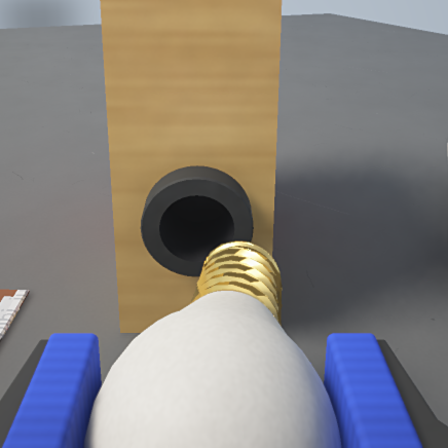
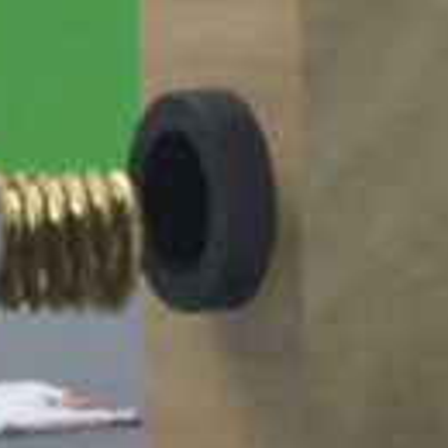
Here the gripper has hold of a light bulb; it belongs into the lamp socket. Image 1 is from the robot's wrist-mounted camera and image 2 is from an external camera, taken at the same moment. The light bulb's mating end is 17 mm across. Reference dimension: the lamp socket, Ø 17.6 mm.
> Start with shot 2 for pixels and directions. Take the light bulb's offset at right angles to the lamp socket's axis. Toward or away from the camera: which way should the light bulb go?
Away from the camera

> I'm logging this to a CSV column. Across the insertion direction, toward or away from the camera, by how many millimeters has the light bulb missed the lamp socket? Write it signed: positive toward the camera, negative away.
9.4

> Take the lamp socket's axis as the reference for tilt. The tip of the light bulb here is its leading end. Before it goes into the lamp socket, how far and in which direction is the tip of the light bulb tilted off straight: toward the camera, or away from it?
9° toward the camera

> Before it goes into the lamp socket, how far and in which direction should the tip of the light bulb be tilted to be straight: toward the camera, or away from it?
9° away from the camera
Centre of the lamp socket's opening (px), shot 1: [196, 229]
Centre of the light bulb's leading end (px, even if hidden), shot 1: [241, 276]
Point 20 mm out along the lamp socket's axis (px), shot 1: [193, 289]
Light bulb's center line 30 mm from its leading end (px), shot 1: [220, 399]
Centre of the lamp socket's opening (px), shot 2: [175, 202]
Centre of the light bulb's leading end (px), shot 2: [121, 244]
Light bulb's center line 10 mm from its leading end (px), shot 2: [36, 242]
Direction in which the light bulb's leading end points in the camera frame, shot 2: [1.00, 0.01, 0.09]
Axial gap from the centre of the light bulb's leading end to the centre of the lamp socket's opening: 11.9 mm
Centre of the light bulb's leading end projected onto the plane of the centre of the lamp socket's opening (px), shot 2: [215, 237]
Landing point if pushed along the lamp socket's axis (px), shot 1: [238, 242]

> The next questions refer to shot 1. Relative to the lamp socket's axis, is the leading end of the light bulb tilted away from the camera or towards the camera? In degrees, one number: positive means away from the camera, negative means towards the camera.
4

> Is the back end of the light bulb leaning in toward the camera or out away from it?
toward
